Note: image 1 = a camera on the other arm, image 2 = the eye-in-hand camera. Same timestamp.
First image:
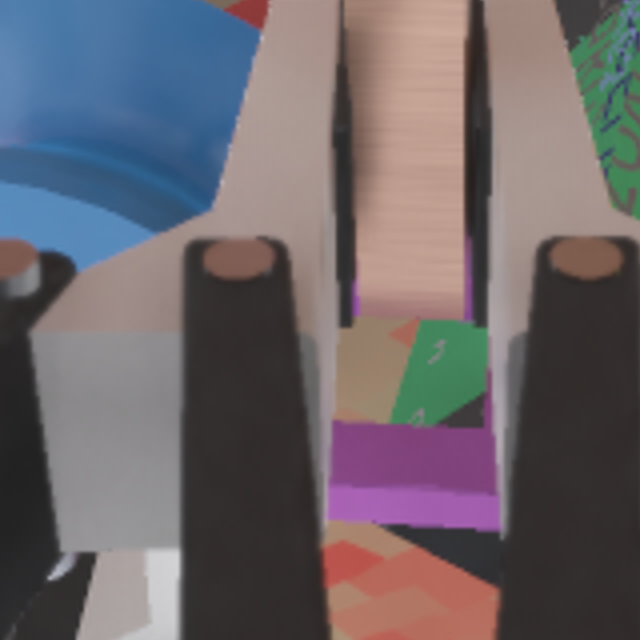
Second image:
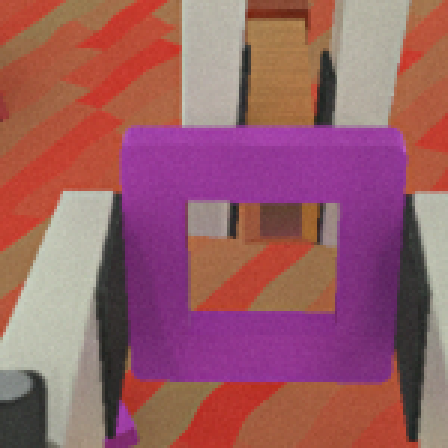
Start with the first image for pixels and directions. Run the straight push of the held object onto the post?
Yes. It's lined up and straight, so guide it straight on.
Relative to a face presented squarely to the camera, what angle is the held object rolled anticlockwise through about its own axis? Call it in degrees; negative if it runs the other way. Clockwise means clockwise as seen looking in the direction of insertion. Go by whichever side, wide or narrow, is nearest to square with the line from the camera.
6
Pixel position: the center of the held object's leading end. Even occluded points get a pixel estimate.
(393, 349)
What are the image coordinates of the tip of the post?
(416, 296)
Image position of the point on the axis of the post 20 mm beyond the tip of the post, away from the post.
(419, 439)
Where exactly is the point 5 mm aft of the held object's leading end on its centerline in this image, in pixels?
(393, 385)
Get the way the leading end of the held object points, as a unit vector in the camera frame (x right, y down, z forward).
[-0.01, -0.75, -0.66]
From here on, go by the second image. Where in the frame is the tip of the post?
(281, 218)
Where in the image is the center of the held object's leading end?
(262, 248)
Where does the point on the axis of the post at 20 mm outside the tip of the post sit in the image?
(283, 304)
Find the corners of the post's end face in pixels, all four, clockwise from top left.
(260, 200), (302, 200), (301, 236), (260, 236)
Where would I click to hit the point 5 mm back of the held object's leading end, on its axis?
(262, 269)
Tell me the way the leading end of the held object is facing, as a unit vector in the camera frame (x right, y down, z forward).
[0.02, -0.54, 0.84]
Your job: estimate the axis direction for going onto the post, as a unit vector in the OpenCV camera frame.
[0.01, -0.54, 0.84]
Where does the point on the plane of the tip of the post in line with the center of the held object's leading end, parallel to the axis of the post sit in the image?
(262, 218)
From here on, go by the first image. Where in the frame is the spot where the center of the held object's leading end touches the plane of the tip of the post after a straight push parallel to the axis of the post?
(391, 295)
